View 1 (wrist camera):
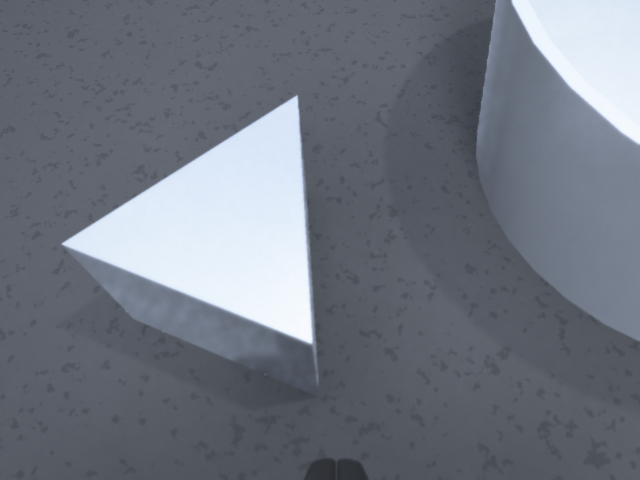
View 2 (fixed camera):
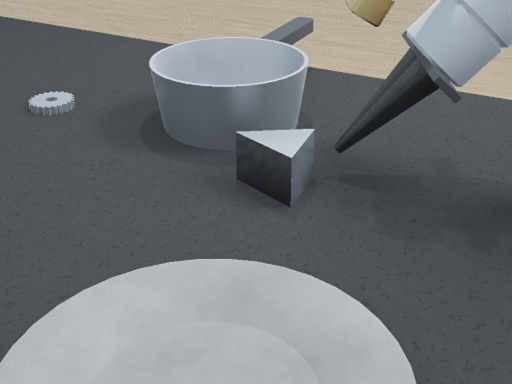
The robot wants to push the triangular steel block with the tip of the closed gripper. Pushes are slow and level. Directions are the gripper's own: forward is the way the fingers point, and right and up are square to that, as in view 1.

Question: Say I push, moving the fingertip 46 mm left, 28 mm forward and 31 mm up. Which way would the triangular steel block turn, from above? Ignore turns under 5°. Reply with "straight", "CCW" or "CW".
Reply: CW
